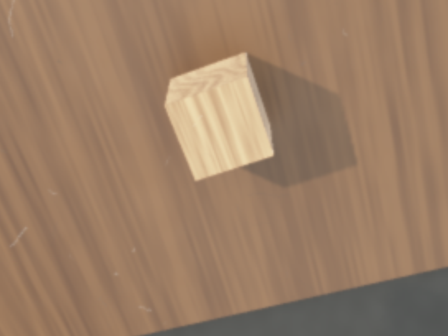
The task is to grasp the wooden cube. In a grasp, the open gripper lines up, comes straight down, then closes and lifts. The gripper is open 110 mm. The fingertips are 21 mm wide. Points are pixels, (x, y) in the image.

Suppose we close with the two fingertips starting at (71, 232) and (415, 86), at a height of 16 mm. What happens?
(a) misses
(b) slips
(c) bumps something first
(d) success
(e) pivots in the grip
d
